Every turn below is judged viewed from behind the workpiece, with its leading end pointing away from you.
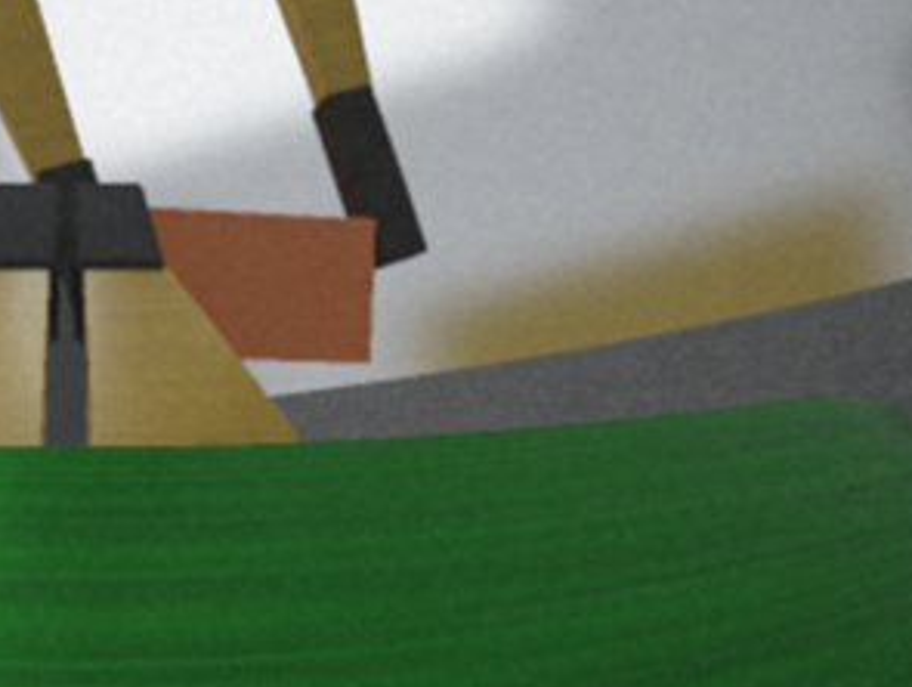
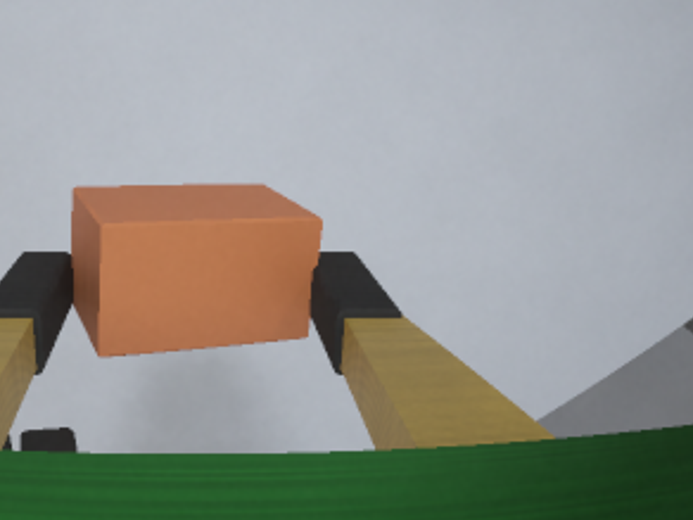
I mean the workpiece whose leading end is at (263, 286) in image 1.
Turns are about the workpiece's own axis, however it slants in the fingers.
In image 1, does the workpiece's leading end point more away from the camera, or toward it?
toward
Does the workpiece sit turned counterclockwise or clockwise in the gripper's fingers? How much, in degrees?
counterclockwise, 19°
